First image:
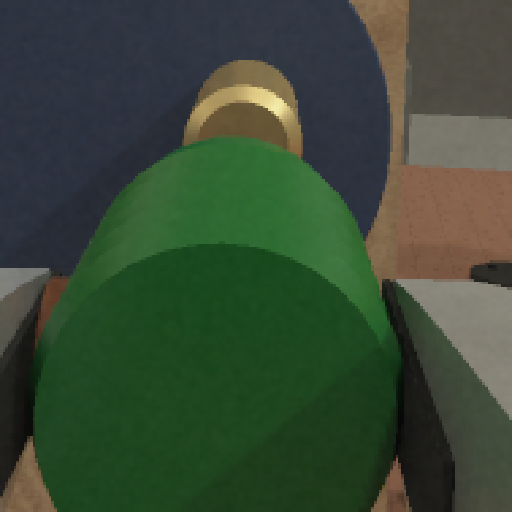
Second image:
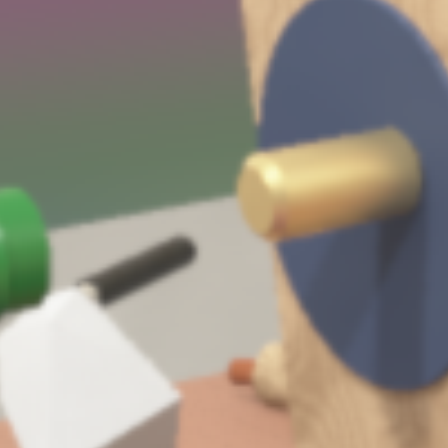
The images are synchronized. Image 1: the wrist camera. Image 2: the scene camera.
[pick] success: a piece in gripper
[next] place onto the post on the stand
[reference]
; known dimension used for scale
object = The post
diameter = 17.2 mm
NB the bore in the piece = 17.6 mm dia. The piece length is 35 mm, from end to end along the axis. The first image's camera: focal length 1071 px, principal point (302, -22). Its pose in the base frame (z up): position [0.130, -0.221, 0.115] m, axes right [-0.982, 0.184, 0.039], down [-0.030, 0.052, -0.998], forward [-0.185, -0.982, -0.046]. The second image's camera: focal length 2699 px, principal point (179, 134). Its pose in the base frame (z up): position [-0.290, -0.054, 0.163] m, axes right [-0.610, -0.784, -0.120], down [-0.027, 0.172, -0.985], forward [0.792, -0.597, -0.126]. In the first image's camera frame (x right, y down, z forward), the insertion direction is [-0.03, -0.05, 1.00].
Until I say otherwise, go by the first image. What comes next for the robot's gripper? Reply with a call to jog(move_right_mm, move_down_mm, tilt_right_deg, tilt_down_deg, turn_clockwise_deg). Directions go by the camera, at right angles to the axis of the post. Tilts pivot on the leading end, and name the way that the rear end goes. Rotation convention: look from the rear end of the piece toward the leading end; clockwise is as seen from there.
jog(0.0, 0.0, 0, 0, 0)
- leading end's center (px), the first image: (231, 252)
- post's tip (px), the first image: (242, 147)
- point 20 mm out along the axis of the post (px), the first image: (239, 180)
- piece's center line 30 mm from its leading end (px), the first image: (219, 385)
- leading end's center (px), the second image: (24, 248)
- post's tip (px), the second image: (255, 200)
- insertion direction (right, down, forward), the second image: [0.87, -0.17, 0.47]
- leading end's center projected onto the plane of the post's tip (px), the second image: (255, 200)
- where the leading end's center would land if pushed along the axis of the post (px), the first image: (242, 147)
